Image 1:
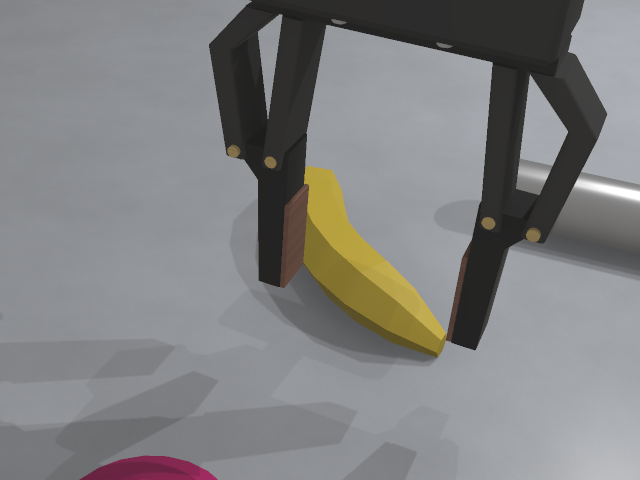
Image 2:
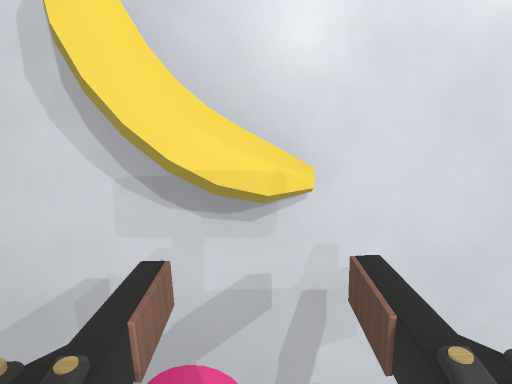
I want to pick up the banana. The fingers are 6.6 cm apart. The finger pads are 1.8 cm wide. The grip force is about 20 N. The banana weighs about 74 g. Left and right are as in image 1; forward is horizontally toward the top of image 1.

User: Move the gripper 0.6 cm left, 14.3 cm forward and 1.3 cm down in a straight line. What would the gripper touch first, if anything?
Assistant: Nothing
